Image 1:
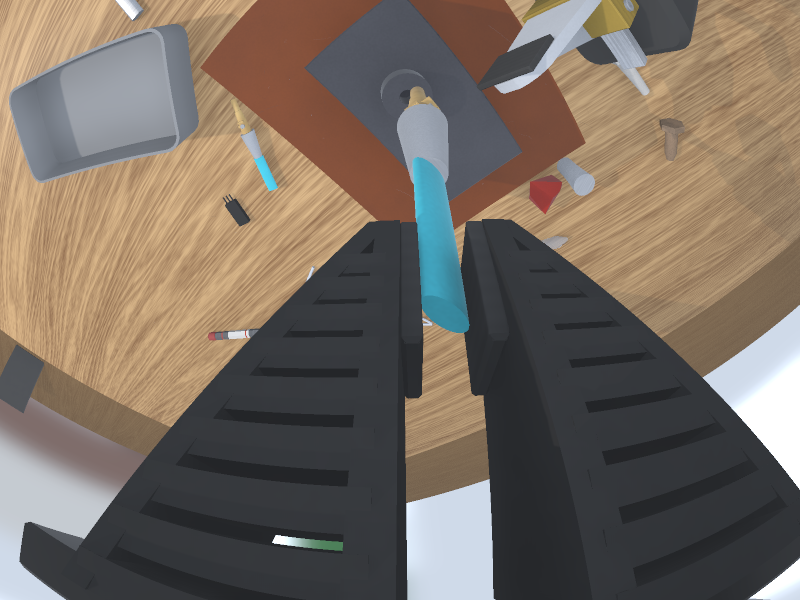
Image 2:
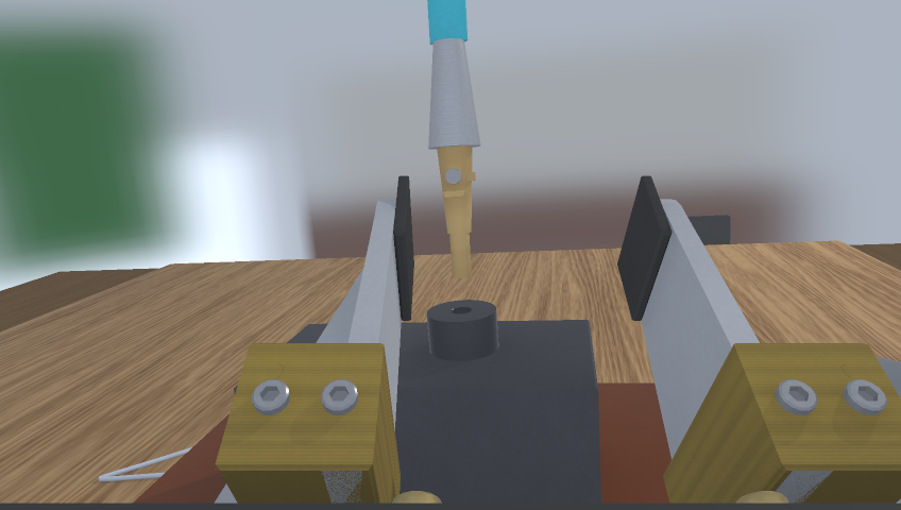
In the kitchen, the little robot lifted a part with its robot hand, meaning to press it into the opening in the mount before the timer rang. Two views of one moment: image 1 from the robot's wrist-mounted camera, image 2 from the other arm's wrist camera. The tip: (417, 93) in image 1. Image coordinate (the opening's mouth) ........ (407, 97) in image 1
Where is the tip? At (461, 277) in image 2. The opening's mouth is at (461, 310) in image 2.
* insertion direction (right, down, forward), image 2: [0.08, 0.97, 0.22]

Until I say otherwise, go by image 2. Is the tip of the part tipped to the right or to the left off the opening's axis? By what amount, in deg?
1° left
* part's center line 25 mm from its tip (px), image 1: (421, 120)

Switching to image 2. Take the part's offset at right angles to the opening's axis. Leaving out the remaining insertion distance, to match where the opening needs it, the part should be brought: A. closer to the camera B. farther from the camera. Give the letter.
B

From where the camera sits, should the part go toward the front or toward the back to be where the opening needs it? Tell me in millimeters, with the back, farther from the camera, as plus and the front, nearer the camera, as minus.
+4.0 mm
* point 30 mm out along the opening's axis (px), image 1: (419, 121)
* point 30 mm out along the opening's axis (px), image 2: (451, 187)
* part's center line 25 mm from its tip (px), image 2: (455, 169)
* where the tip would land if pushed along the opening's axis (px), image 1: (413, 87)
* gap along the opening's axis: 9.4 mm

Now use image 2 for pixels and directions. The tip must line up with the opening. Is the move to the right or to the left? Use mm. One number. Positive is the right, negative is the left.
-0.7

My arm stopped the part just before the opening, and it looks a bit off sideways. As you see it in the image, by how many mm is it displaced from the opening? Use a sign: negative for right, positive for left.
-0.7 mm

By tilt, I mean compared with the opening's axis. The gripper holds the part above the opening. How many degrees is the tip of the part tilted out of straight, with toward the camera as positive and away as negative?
+6°
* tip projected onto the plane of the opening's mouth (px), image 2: (464, 315)
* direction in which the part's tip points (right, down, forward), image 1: [0.00, -0.76, 0.65]
